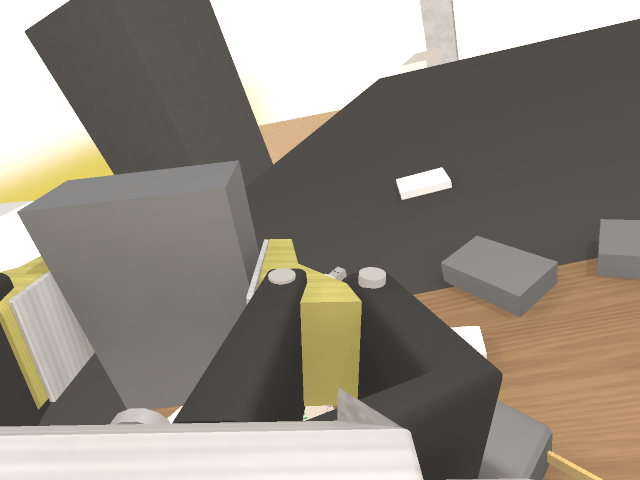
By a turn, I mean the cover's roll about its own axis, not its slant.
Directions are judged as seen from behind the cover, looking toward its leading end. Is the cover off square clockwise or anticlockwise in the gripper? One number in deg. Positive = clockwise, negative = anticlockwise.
-6
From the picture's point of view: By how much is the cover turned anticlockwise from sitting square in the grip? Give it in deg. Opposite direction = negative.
+6
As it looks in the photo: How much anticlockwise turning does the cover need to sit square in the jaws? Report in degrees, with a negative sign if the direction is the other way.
-6
